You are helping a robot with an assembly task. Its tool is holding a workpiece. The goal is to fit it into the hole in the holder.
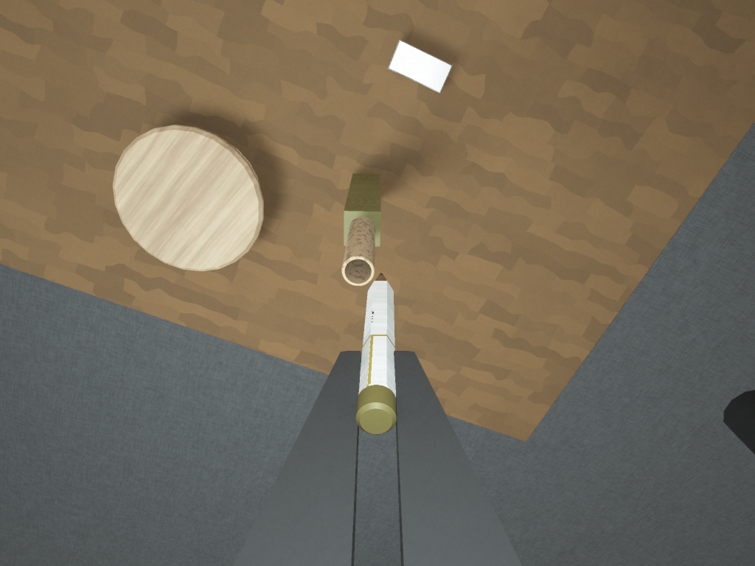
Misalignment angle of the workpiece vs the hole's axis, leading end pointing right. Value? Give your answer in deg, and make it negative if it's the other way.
+1

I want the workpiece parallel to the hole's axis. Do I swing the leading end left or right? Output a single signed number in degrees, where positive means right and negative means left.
-1

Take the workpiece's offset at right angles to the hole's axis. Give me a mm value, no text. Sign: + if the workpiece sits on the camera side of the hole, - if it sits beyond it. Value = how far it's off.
1.5

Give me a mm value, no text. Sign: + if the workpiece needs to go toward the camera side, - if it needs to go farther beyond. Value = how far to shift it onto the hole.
-1.5

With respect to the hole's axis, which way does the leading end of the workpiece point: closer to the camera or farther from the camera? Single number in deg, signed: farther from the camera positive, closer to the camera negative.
0
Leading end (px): (381, 274)
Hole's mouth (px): (358, 271)
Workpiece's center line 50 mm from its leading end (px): (378, 339)
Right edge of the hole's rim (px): (371, 272)
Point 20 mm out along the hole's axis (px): (356, 292)
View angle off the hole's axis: 23 deg
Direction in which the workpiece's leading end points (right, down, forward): [0.02, -0.41, 0.91]
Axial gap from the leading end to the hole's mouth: 5.1 mm
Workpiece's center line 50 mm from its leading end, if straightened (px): (382, 339)
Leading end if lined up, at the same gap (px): (357, 276)
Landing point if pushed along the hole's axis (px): (381, 269)
